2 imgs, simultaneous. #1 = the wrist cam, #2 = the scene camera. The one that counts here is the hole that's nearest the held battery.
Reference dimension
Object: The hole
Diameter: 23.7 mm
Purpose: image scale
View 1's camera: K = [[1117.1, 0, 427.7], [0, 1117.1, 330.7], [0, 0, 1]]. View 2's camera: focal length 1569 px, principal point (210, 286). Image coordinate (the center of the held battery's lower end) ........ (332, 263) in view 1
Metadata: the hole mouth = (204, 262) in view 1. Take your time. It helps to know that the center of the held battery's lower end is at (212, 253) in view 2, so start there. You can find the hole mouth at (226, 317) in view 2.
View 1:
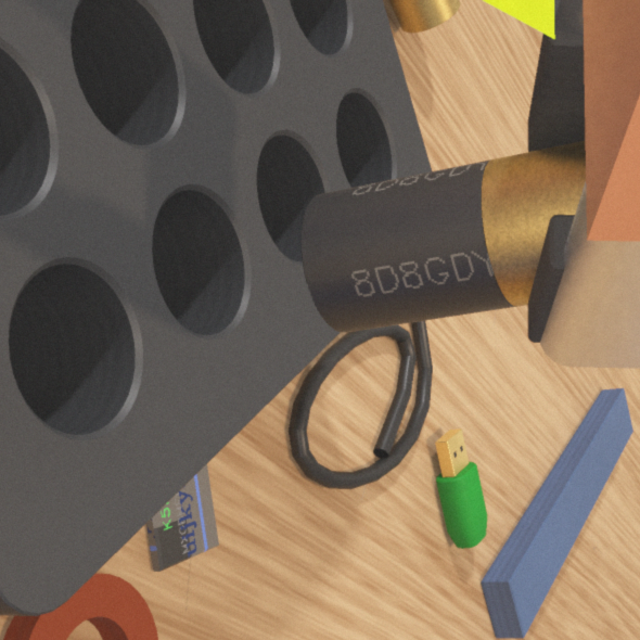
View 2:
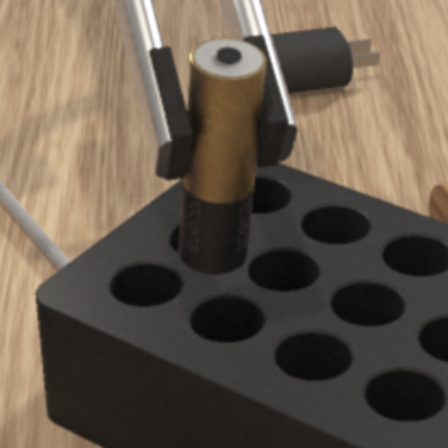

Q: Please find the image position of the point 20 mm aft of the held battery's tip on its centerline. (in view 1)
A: (457, 241)
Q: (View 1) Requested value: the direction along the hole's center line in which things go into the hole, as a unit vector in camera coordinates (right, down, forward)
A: [-0.89, 0.11, 0.45]
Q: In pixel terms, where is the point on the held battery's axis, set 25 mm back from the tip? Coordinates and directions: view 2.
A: (218, 187)
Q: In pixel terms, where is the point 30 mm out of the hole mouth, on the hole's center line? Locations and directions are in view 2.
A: (226, 239)
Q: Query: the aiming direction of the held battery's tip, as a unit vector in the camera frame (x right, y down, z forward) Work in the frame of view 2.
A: [-0.06, 0.76, 0.65]
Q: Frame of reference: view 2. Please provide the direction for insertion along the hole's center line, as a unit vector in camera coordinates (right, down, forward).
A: [0.01, 0.80, 0.59]
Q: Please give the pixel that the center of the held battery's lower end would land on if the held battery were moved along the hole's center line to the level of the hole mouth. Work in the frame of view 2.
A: (213, 318)
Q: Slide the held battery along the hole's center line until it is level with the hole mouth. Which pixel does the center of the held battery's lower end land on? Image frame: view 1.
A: (199, 284)
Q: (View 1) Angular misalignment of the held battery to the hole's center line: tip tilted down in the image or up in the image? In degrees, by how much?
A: 1° down
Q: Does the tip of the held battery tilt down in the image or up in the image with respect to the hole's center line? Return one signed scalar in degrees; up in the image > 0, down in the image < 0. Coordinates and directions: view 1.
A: -1
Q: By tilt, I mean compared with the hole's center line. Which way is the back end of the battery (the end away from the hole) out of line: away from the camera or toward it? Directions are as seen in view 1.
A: Away from the camera
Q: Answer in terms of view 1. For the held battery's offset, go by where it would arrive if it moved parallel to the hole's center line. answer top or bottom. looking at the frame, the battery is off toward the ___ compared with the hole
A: bottom
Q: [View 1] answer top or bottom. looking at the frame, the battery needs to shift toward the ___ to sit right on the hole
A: top
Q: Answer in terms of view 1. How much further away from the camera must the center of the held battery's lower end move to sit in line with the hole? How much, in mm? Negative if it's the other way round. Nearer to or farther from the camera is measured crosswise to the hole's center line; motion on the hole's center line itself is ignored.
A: +2.4
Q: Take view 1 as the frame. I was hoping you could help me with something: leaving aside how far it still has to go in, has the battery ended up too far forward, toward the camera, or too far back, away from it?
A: forward
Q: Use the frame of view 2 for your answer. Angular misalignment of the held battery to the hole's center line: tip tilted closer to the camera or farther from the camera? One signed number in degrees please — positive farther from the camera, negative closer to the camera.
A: +4
